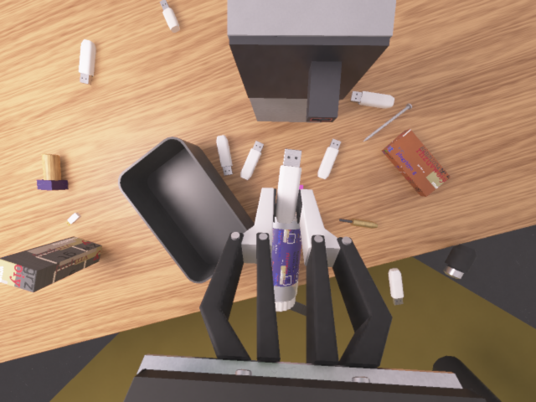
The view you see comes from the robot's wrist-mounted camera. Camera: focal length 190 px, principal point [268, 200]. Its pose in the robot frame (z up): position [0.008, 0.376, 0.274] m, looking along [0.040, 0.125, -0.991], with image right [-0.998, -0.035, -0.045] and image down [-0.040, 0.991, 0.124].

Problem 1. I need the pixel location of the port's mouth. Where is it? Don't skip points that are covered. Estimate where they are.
[321, 119]
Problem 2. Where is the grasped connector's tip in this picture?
[293, 149]
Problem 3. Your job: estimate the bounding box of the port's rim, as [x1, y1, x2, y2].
[310, 118, 331, 121]
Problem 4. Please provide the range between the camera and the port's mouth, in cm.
14.2 cm
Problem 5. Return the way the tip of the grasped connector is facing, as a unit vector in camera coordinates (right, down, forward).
[0.11, -0.98, -0.14]
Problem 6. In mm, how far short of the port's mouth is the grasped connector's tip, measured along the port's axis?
18.9 mm
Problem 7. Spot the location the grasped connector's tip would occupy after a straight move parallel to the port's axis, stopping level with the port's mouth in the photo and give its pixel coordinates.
[294, 122]
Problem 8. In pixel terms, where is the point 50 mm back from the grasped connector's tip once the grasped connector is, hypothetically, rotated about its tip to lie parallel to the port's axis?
[289, 217]
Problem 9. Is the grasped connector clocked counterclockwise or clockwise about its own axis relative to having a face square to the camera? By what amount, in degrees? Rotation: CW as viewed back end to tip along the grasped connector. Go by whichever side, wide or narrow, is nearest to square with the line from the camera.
Hard to tell from this view: probably between 9° clockwise and 19° counterclockwise. I'd look again from closer, or from another side.
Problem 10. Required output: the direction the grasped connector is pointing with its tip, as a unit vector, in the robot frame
[-0.08, -1.00, 0.01]
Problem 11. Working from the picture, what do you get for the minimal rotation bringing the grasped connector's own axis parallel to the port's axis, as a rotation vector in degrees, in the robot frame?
[1, 0, 4]
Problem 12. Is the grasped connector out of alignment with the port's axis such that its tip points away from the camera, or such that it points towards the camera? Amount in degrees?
0°
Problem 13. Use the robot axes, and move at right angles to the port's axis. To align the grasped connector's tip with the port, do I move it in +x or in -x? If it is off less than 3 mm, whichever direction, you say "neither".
-x
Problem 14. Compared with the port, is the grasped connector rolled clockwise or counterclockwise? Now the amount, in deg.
Unclear from this view: somewhere between 4° clockwise and 24° counterclockwise. I'd look again from closer, or from another side.
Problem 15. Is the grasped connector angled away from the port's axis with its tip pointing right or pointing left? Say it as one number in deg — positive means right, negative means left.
5
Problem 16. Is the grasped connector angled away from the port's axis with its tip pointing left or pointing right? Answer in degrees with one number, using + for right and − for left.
5
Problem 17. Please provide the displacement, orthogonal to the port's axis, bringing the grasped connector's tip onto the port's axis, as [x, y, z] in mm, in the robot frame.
[-16.7, 0.0, 8.1]
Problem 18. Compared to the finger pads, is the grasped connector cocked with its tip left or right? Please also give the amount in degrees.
Right, 4°
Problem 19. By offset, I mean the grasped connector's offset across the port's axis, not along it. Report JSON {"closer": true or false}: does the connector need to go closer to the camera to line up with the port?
{"closer": true}
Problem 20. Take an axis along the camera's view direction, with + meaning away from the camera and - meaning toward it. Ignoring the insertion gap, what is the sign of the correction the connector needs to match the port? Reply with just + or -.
-
